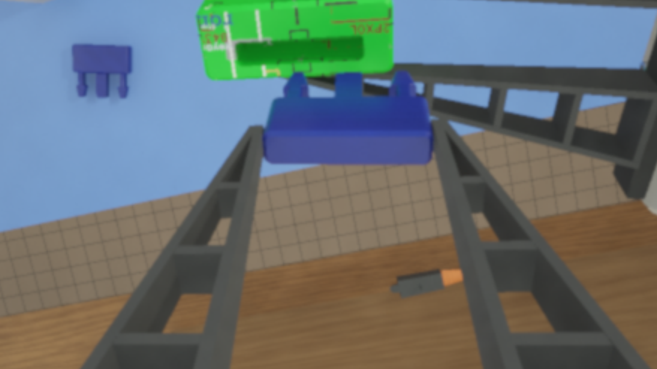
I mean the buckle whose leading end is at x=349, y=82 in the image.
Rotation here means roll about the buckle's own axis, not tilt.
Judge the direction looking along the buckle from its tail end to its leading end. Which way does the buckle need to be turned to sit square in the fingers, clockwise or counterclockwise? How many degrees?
counterclockwise, 0.7°

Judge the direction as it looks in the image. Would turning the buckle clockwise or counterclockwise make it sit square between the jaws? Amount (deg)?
counterclockwise, 0.7°

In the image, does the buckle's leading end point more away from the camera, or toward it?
away
